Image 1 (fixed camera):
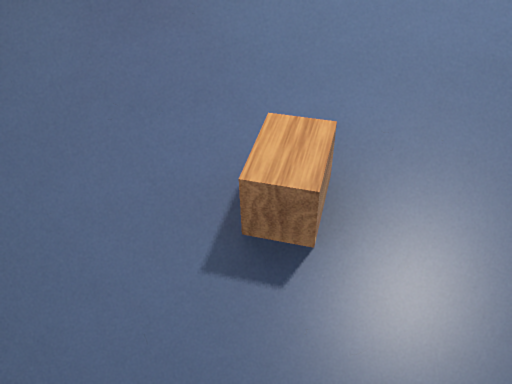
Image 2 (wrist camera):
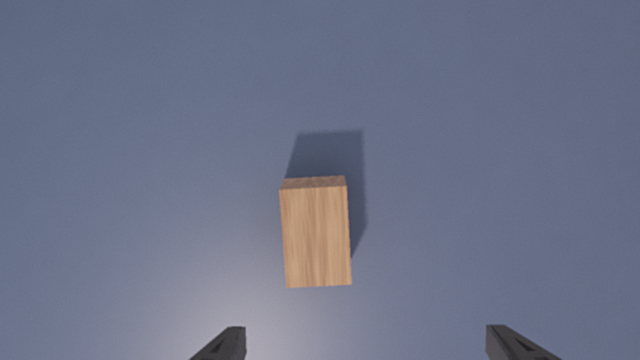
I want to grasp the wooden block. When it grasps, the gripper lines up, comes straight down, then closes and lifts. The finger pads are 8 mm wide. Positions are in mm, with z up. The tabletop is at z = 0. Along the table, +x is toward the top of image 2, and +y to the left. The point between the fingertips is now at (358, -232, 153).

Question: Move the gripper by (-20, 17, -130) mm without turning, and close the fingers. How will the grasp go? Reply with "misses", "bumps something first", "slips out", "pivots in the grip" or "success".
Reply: success

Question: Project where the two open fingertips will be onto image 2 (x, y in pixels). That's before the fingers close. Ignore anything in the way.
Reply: (250, 262) and (380, 261)

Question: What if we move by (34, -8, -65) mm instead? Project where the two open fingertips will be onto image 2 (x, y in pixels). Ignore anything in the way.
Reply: (289, 184) and (464, 182)

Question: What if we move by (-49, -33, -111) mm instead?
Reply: (347, 333) and (485, 332)
